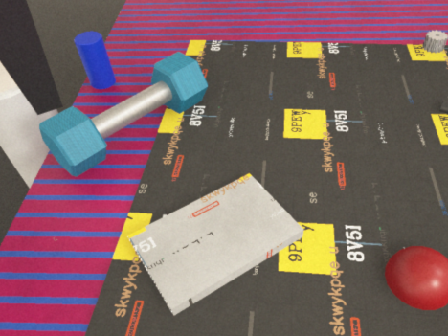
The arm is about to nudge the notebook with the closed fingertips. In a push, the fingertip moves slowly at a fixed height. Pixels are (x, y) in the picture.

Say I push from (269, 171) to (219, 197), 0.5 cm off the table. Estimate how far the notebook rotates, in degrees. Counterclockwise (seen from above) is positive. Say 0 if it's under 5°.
15
